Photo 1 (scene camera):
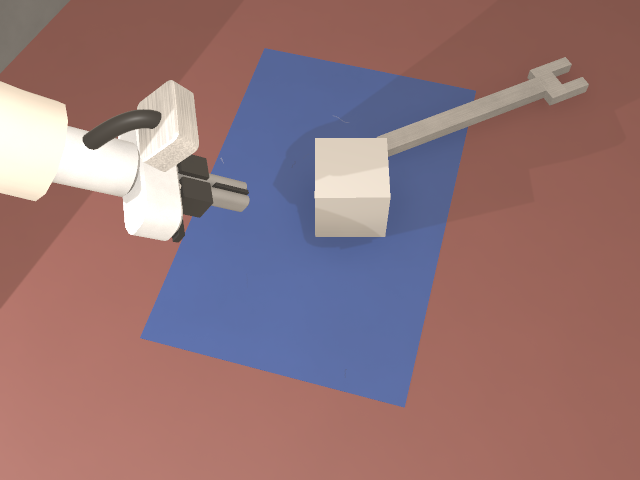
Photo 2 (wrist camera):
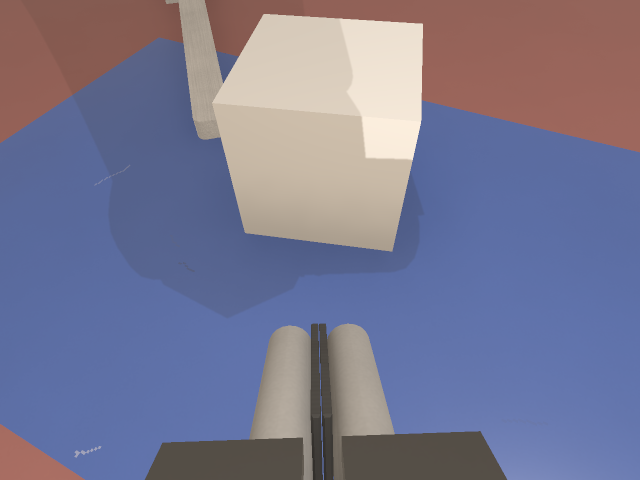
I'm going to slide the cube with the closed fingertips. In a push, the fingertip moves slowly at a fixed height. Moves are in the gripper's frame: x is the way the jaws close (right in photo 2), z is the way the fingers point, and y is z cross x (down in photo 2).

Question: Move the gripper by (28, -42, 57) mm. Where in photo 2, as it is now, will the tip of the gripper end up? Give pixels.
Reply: (390, 164)

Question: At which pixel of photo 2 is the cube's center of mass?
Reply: (328, 134)

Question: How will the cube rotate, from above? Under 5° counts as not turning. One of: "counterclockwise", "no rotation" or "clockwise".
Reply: counterclockwise
